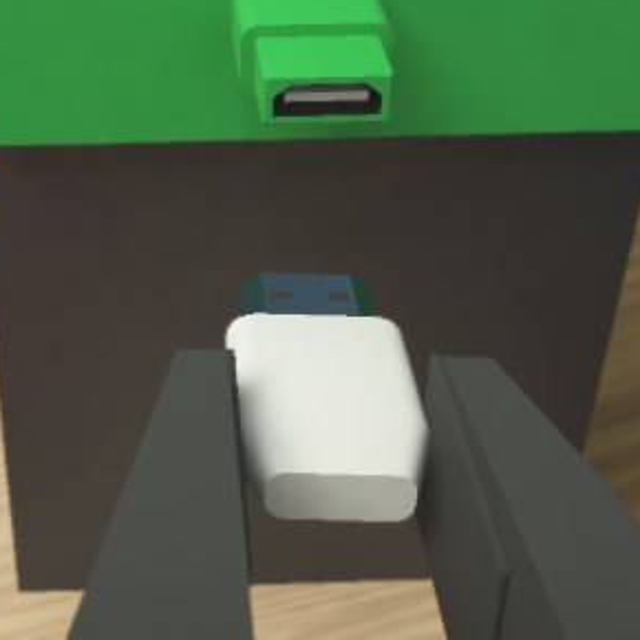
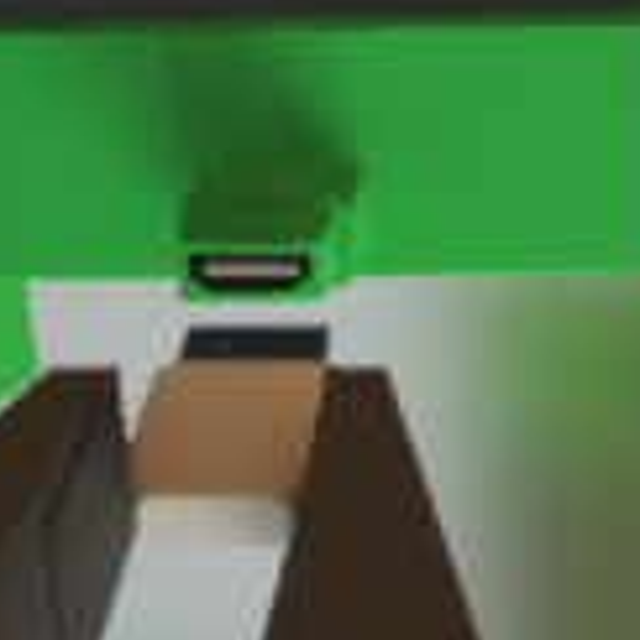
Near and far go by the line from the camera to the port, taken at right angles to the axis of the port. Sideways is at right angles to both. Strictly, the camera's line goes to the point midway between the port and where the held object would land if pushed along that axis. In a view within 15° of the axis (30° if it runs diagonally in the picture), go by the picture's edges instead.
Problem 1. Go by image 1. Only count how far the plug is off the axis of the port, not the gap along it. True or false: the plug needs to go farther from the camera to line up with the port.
False
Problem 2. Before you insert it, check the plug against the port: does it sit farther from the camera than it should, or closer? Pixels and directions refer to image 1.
Farther
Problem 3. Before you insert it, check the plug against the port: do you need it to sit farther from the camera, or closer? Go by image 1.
Closer
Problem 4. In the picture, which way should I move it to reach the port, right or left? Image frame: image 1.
right
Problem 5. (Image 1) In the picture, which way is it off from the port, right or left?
left
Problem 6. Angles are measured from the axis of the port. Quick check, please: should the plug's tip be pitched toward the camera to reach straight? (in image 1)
Yes
